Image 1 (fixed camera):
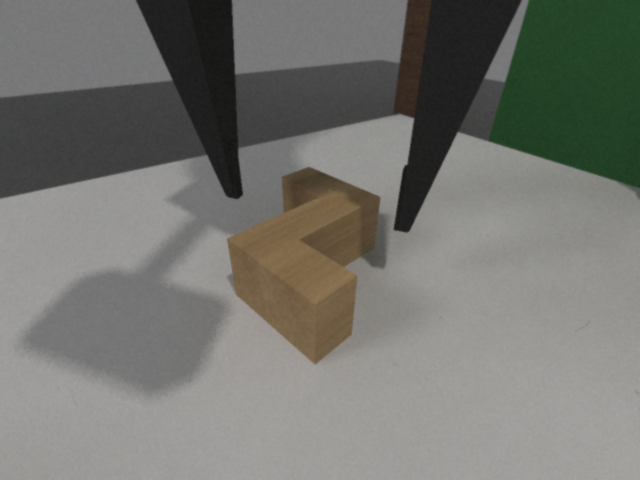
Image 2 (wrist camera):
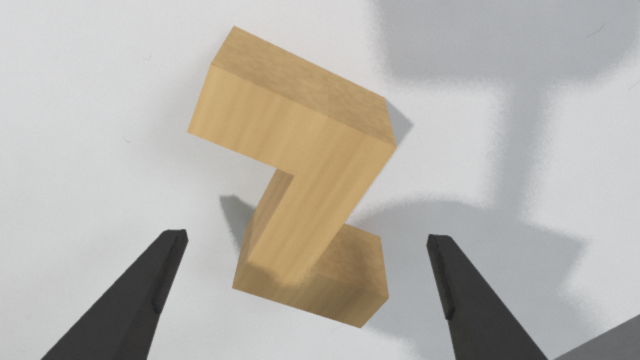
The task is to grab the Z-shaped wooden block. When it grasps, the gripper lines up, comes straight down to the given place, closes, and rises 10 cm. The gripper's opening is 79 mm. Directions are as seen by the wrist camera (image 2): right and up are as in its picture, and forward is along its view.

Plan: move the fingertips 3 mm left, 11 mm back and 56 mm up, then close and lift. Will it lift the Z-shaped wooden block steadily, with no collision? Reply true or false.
false

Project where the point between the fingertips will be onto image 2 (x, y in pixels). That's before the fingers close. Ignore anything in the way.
(297, 57)

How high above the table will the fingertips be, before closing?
7 mm
